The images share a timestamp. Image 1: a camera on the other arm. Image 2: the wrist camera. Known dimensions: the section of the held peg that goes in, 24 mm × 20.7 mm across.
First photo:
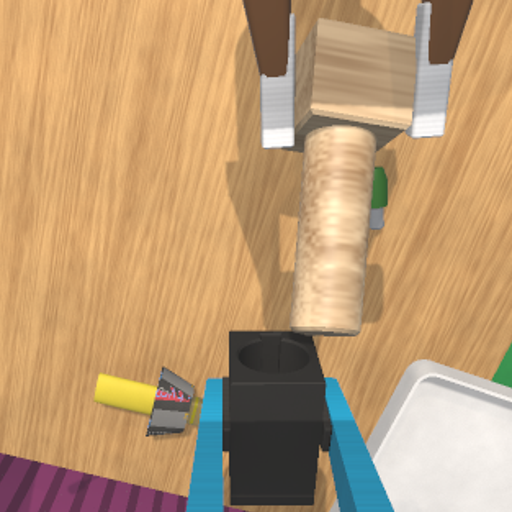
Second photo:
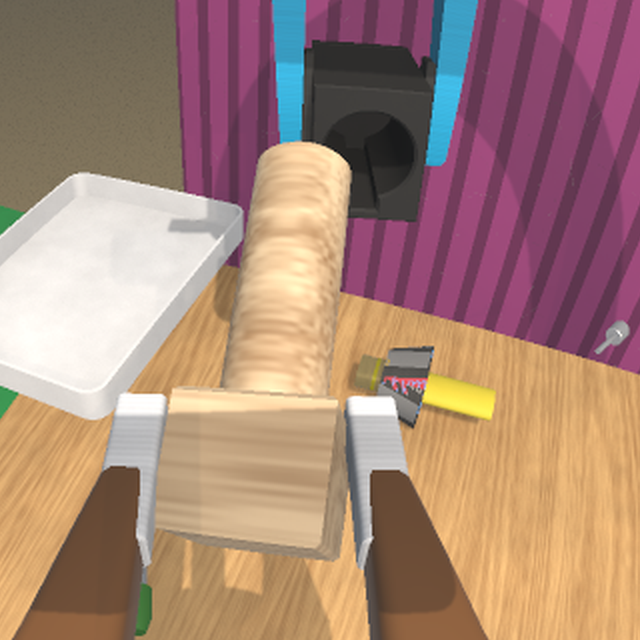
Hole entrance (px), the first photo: (273, 354)
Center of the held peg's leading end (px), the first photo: (324, 333)
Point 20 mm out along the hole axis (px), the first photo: (277, 292)
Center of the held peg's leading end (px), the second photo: (304, 167)
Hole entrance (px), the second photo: (369, 156)
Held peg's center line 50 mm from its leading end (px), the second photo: (275, 381)
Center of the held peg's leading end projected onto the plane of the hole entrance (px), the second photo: (304, 156)
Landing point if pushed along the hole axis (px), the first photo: (322, 352)
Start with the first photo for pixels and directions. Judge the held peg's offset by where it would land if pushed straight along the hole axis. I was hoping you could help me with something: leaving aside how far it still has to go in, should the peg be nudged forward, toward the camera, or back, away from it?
forward
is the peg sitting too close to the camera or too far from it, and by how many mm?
too far from the camera, 3.0 mm
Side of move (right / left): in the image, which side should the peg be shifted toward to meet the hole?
Left
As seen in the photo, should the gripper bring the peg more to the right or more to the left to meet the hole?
It should bring it more to the left.
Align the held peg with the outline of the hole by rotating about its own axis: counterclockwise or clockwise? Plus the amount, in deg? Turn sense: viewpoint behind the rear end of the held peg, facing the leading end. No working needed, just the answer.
Clockwise, 10°
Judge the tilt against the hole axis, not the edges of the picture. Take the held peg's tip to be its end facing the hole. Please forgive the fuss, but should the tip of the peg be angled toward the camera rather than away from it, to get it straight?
No
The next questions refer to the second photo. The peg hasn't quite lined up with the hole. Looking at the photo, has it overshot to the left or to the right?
It has overshot to the left.
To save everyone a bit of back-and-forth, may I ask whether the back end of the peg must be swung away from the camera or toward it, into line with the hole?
Toward
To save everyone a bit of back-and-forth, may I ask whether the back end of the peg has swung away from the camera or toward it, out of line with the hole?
Away
